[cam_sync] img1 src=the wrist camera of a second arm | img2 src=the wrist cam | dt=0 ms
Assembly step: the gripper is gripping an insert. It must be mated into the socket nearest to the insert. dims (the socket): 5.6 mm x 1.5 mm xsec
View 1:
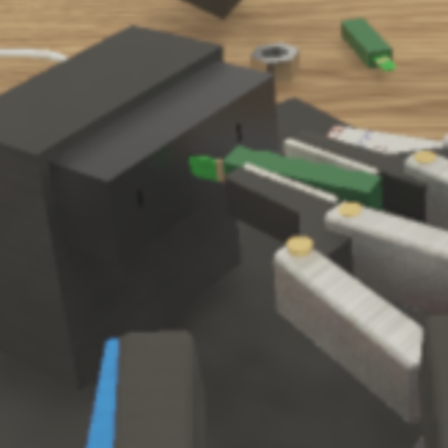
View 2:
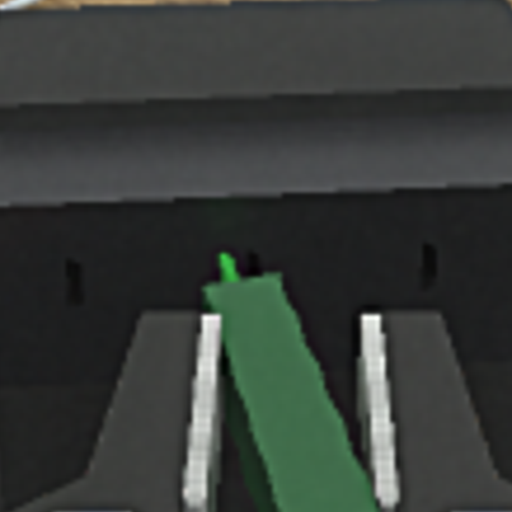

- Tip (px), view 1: (191, 164)
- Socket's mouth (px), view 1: (191, 165)
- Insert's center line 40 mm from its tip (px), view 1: (356, 199)
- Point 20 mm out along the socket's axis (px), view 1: (263, 187)
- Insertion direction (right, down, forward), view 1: [-0.81, -0.25, 0.54]
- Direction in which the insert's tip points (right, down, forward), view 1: [-0.88, -0.19, 0.44]
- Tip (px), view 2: (223, 268)
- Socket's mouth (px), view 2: (253, 275)
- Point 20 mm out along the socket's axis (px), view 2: (269, 391)
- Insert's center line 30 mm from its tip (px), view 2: (293, 455)
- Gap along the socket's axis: 2.6 mm
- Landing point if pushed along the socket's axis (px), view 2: (222, 255)
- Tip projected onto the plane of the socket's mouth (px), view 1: (182, 161)
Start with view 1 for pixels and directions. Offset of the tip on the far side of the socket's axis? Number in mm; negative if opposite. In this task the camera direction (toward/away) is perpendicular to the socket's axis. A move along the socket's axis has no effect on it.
-4.0
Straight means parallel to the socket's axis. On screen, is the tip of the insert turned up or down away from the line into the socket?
down
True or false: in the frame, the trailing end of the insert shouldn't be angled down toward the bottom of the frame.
False
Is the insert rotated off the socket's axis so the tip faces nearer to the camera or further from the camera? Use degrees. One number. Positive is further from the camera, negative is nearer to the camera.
-6.2
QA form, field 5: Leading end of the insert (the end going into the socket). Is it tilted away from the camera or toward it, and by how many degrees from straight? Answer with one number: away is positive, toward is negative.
-6.2°
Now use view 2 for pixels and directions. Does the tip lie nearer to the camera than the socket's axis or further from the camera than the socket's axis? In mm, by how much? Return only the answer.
Nearer, 2.7 mm
